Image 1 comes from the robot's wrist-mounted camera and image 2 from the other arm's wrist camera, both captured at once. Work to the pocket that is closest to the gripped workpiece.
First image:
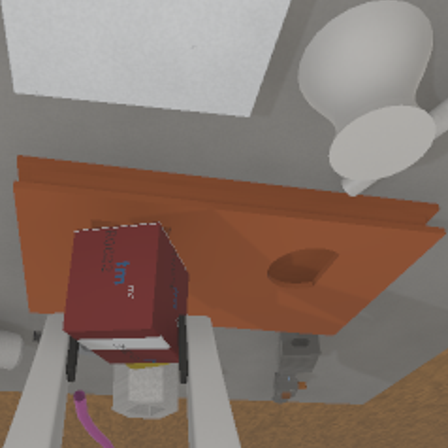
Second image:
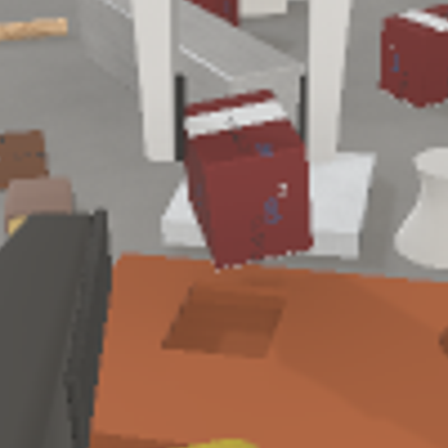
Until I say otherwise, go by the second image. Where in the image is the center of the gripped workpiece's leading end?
(249, 227)
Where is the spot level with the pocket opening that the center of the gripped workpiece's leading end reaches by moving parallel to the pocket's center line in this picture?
(249, 275)
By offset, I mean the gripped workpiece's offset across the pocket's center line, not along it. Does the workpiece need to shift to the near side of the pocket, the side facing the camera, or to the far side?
near
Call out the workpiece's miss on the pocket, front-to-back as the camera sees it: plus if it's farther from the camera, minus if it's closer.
+18 mm
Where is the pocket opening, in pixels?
(227, 317)
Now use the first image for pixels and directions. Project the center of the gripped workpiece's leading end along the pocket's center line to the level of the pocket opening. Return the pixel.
(136, 213)
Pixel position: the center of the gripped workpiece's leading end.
(136, 252)
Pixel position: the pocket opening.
(126, 253)
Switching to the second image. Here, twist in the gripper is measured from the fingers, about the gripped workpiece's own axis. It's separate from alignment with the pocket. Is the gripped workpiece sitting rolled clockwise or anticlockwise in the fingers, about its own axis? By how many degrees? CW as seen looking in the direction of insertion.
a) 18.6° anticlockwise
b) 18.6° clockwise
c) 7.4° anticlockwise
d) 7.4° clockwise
a
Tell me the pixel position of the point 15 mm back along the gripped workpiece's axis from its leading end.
(243, 167)
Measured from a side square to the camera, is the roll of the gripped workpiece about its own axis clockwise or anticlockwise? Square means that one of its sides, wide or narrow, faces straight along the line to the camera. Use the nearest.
Anticlockwise
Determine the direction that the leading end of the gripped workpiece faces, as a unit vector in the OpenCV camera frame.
[0.10, 0.81, 0.58]
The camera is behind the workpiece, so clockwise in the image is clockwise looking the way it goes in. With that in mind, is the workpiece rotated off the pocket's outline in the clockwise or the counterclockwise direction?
It's rotated off in the counterclockwise direction.
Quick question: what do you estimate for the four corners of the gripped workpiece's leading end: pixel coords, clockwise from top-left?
(191, 205), (277, 187), (310, 250), (218, 270)
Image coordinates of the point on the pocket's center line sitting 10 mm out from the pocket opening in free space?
(226, 275)
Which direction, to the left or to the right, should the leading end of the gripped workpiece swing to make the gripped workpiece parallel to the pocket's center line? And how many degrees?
4.2° left
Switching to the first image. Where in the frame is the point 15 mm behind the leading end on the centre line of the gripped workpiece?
(131, 309)
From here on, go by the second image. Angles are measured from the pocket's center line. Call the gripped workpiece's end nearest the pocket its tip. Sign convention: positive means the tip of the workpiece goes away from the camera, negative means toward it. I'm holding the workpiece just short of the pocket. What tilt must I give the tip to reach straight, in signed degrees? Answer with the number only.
-6.8
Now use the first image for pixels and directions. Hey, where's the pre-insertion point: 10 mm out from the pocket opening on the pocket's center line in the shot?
(125, 283)
